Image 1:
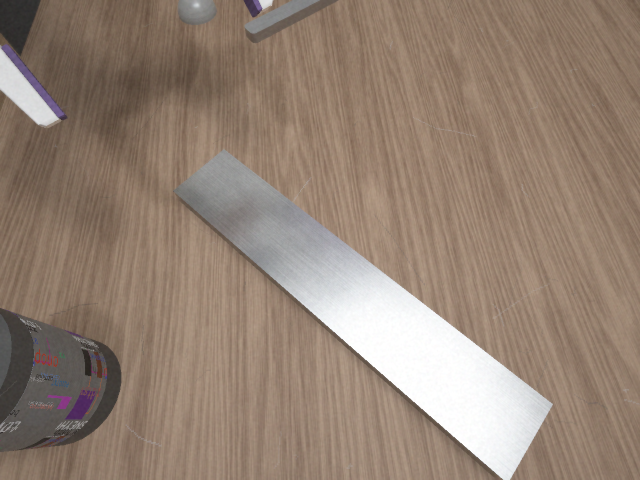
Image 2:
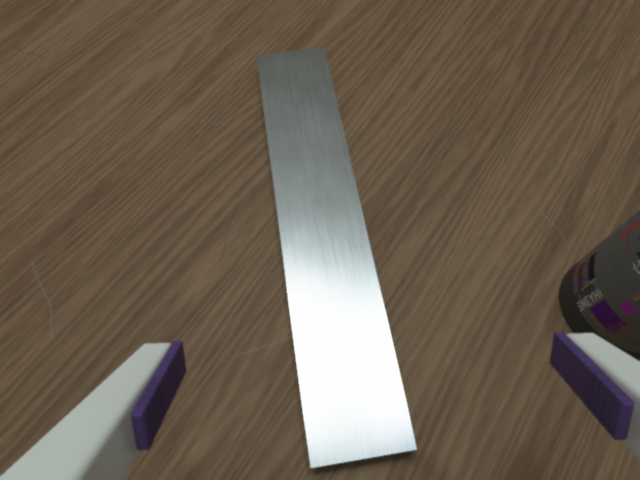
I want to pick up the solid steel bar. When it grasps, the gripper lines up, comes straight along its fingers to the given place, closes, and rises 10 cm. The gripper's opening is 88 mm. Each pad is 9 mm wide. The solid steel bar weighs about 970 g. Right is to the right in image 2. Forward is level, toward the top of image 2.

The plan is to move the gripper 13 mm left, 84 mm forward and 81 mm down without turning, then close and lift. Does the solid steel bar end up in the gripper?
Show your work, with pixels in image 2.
Open fingertips: (228, 219) and (410, 215)
Their height above the table: 22 mm
Way in: clear.
Between the pads: nothing. They close 10 mm to the side of it.
Answer: No

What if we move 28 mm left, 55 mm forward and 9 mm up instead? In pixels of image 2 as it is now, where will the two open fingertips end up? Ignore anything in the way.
(101, 151) and (418, 142)

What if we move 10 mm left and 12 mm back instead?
(137, 406) and (520, 397)

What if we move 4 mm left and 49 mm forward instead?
(192, 185) and (497, 178)

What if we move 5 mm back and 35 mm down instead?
(215, 398) and (504, 392)
